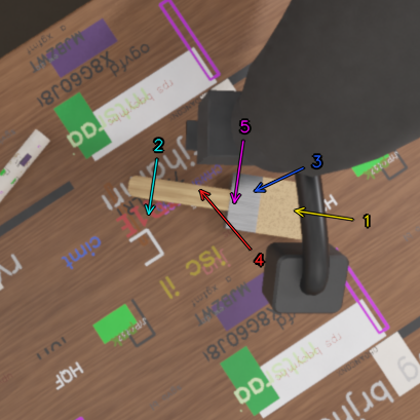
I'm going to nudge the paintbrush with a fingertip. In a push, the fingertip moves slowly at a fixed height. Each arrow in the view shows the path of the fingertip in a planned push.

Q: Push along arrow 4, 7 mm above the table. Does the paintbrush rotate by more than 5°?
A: Yes.
